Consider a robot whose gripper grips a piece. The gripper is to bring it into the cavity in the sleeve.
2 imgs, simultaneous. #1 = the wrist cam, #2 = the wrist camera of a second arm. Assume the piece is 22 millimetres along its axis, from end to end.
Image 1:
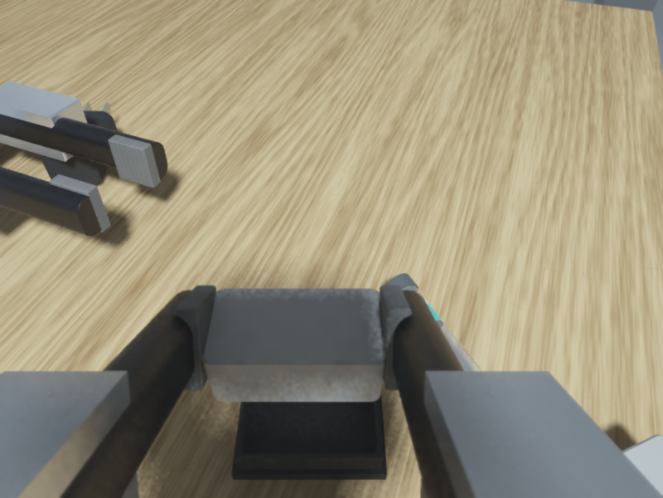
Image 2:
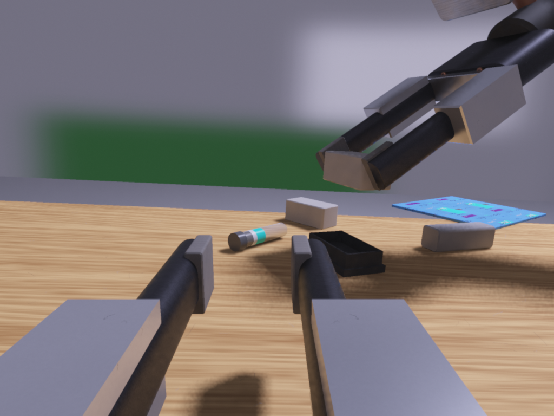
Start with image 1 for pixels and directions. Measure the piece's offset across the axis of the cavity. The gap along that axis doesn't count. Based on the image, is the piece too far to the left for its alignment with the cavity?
Yes
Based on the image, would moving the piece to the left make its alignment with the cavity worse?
Yes
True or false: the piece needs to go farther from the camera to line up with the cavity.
True
